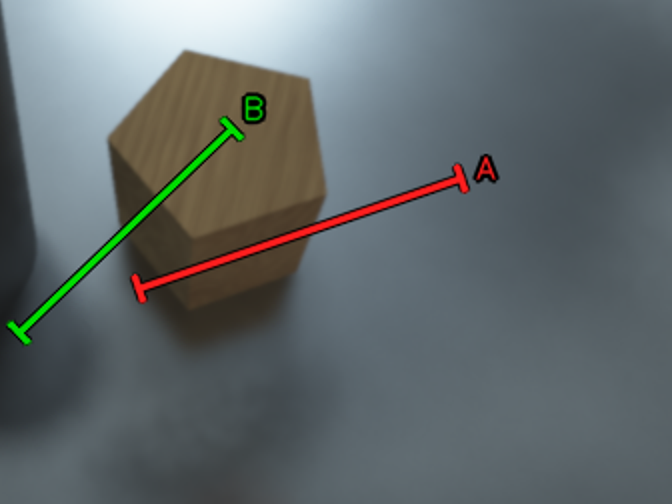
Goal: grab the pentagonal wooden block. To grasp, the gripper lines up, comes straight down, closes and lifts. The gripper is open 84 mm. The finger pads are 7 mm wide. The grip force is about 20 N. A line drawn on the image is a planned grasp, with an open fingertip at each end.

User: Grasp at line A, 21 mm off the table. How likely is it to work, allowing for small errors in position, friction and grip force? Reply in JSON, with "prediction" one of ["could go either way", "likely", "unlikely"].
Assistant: {"prediction": "unlikely"}
